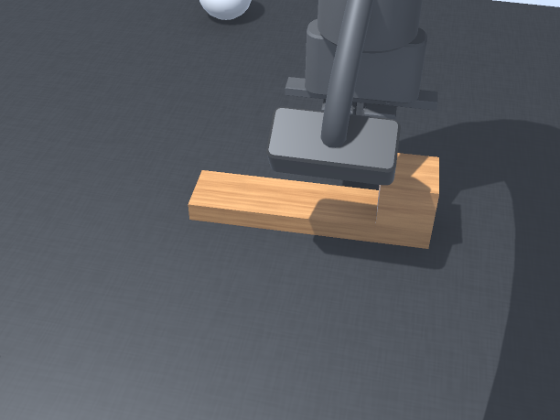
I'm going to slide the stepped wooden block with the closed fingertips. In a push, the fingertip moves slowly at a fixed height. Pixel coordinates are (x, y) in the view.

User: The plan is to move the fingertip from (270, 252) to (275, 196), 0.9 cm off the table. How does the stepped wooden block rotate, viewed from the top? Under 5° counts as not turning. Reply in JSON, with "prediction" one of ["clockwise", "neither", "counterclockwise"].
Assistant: {"prediction": "clockwise"}

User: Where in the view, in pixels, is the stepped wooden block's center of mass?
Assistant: (344, 202)

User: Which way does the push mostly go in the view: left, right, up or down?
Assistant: up
